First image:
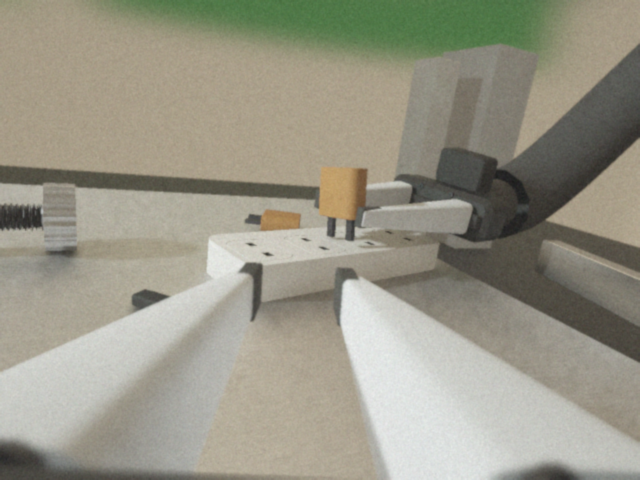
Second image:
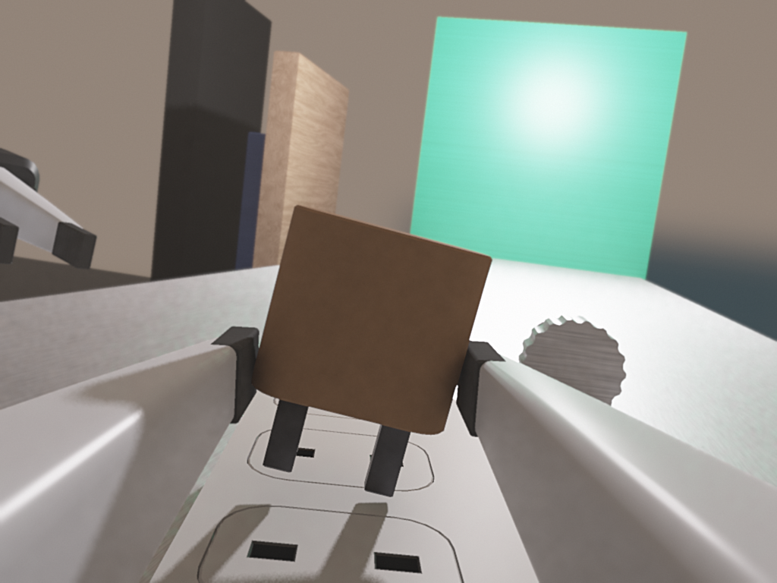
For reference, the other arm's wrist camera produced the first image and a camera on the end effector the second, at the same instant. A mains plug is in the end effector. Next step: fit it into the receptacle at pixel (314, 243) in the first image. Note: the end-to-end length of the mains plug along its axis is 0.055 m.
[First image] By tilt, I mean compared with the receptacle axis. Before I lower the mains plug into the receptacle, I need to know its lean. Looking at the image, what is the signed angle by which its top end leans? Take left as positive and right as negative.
5°

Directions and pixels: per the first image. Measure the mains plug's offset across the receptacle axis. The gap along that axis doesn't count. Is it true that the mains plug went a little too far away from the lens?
Yes

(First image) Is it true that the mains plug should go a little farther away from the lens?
No

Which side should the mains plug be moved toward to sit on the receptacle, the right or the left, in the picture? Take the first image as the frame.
left

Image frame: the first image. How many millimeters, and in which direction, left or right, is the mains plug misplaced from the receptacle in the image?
18.7 mm, right

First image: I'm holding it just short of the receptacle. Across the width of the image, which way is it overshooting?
To the right.

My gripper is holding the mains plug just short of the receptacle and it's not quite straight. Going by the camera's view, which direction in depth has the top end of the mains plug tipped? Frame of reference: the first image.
Away from the camera

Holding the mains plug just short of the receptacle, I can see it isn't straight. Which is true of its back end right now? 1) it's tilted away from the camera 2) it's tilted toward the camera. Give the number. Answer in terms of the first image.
1
